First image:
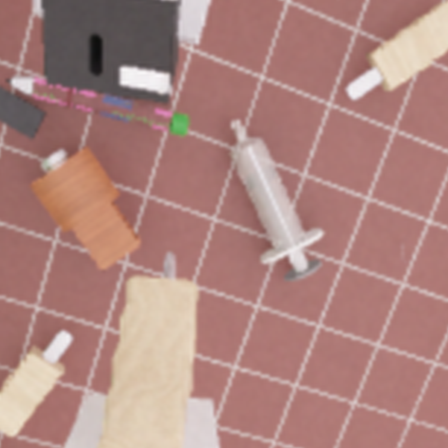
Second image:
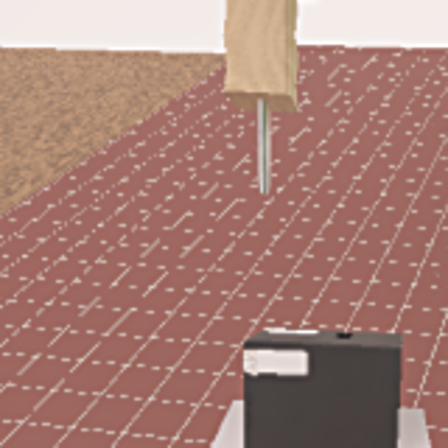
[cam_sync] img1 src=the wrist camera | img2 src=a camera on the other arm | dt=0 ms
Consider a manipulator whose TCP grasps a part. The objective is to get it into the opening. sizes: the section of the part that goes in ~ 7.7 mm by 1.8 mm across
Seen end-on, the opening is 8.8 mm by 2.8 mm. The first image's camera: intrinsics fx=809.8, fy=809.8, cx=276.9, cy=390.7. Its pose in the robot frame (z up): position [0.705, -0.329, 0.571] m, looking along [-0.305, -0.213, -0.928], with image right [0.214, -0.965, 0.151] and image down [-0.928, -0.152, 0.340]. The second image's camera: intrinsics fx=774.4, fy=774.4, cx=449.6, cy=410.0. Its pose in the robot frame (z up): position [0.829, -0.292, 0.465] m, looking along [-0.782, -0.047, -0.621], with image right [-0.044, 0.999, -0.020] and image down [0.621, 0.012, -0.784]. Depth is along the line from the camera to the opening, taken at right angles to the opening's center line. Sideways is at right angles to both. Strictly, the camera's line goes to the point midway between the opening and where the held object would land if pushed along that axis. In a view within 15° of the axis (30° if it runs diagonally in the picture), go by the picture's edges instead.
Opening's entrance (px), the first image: (96,55)
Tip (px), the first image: (170,262)
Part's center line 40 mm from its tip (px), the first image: (151,400)
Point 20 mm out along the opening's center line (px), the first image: (78,100)
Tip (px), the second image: (264,193)
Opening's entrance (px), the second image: (344,335)
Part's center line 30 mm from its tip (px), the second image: (262,42)
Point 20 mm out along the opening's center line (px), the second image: (347,223)
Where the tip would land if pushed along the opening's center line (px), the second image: (263,316)
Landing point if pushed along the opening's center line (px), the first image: (182,195)
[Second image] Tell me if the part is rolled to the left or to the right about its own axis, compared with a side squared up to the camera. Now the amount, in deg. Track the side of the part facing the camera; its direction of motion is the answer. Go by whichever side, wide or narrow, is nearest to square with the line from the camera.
Unclear from this view: probably between 28° left and 8° right. A closer look or another angle would help.
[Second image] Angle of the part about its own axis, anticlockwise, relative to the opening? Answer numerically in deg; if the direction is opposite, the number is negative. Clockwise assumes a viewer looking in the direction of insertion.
4
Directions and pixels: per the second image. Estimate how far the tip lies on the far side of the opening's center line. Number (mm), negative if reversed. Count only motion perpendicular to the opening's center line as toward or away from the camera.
33
